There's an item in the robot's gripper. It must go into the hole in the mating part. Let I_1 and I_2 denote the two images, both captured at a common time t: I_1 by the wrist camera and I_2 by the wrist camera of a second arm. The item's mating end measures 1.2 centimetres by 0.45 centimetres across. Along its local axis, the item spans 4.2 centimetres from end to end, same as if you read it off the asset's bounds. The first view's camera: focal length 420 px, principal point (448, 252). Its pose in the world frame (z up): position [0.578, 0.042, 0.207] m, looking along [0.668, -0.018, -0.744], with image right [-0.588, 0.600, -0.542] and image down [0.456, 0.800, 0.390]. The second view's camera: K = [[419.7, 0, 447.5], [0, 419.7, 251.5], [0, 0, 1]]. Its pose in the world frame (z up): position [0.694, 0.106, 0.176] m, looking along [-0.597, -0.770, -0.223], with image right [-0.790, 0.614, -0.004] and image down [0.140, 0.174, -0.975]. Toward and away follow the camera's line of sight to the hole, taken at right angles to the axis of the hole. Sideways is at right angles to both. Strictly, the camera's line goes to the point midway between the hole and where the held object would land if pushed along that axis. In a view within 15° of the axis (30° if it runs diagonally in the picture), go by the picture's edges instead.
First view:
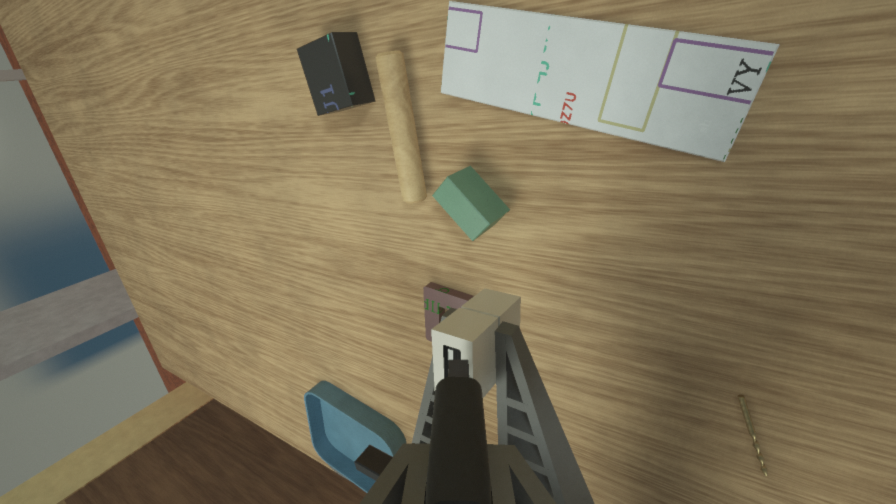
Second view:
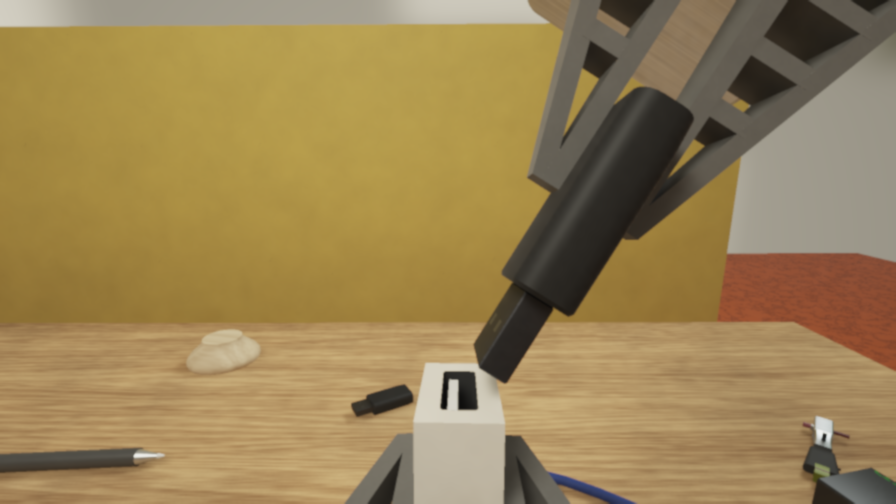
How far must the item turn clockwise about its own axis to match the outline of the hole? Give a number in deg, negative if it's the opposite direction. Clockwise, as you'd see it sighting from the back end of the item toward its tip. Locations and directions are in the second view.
0
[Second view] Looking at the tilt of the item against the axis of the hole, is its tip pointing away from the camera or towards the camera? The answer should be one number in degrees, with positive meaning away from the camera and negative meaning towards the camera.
-8
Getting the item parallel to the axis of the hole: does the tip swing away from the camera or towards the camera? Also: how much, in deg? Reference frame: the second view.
away, 8 deg
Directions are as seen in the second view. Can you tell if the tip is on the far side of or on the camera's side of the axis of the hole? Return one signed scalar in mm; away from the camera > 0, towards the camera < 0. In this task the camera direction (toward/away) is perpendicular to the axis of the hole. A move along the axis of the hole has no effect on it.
+0.5
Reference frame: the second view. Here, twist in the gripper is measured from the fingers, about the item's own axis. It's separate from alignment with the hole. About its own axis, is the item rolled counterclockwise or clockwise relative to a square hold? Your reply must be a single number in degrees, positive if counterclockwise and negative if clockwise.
0
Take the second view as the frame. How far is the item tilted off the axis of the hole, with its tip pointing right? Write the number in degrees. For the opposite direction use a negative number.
-31
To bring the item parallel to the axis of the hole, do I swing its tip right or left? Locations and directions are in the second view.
right
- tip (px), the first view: (458, 382)
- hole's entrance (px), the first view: (452, 369)
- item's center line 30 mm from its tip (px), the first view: (458, 484)
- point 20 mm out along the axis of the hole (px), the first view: (399, 420)
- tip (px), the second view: (487, 363)
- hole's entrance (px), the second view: (459, 388)
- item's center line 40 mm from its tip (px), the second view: (636, 128)
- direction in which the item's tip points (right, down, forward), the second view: [-0.53, 0.85, 0.03]
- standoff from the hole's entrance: 3.8 mm
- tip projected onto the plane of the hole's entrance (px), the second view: (487, 388)
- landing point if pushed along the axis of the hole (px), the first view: (467, 373)
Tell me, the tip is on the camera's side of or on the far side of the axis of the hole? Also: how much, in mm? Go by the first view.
camera's side, 2.7 mm
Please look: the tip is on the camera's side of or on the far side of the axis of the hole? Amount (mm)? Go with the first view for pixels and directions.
camera's side, 2.7 mm
